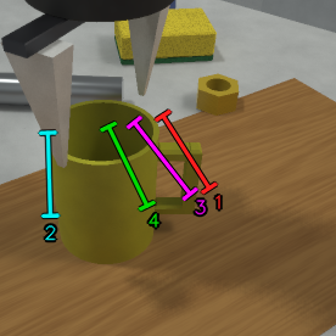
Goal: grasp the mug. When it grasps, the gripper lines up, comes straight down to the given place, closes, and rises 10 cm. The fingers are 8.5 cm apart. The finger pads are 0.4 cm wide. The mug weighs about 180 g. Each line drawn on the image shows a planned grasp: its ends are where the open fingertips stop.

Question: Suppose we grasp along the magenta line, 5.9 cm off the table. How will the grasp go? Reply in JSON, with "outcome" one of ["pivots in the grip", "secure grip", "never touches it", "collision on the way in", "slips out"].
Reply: {"outcome": "secure grip"}
